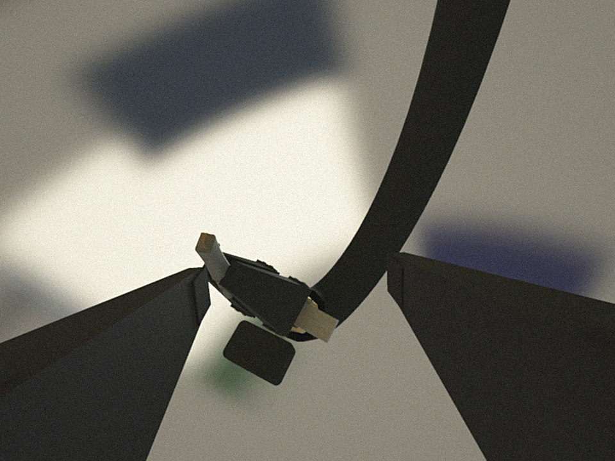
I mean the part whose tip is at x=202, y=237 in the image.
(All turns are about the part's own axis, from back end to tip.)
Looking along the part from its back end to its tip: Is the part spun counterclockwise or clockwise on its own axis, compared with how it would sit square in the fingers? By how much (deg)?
clockwise, 22 degrees

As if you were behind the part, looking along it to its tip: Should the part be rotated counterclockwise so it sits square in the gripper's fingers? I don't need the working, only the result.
yes

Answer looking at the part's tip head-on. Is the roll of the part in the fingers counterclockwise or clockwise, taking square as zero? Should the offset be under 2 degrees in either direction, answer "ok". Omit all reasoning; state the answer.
counterclockwise
